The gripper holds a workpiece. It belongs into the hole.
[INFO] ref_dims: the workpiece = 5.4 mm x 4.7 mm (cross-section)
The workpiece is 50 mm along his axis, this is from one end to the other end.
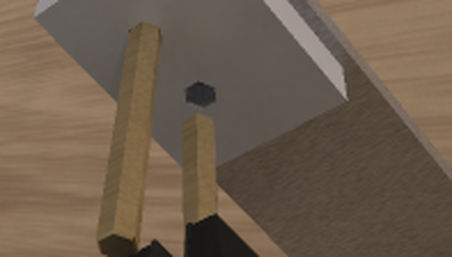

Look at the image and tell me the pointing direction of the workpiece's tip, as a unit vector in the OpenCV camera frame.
[0.07, -0.65, 0.76]
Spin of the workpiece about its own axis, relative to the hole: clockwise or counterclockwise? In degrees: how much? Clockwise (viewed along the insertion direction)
0 degrees
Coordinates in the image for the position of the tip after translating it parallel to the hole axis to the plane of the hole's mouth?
(199, 95)
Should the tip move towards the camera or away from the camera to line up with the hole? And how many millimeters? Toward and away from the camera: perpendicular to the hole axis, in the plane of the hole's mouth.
0 mm
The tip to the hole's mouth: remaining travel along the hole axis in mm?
7 mm
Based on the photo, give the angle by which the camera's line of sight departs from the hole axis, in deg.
39 degrees
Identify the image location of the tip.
(198, 124)
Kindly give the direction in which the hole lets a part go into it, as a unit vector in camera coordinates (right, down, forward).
[0.12, -0.60, 0.79]
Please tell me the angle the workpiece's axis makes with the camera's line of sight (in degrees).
44 degrees
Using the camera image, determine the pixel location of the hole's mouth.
(200, 95)
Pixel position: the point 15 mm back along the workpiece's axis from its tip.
(200, 197)
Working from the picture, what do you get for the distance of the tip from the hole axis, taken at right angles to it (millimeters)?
0 mm
